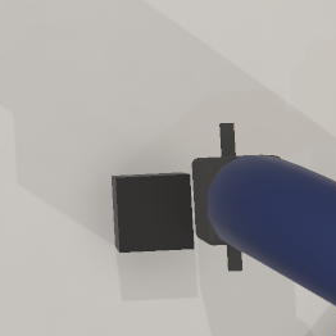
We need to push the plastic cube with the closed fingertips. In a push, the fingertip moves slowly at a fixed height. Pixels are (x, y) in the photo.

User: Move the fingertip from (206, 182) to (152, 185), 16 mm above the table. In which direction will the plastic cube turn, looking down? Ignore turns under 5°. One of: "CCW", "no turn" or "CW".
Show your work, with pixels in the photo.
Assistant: In the photo, it goes mostly left.
The center of mass is at (151, 211).
The push's line passes above the center of mass.
Pushing left, above the center of mass, turns it counterclockwise.
Answer: CCW
